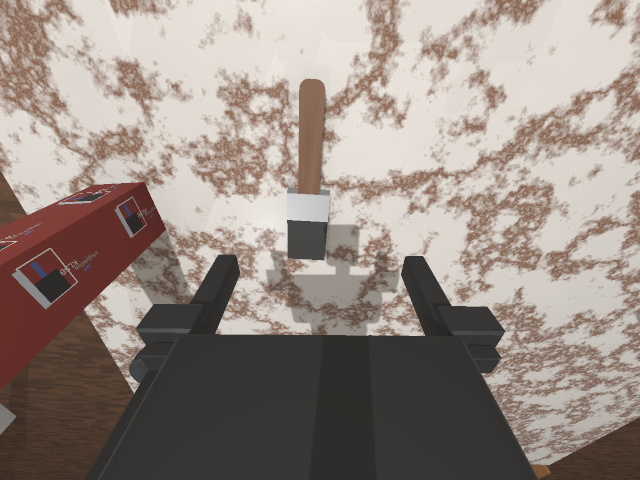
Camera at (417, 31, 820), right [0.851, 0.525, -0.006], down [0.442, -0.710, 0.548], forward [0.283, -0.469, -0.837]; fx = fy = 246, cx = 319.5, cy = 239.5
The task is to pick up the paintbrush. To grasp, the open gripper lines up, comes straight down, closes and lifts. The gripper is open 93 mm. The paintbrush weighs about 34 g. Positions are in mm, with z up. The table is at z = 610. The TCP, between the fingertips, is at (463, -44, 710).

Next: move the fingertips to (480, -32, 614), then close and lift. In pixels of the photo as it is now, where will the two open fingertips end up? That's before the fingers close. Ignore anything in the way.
(292, 194) and (396, 195)

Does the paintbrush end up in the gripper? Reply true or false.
false
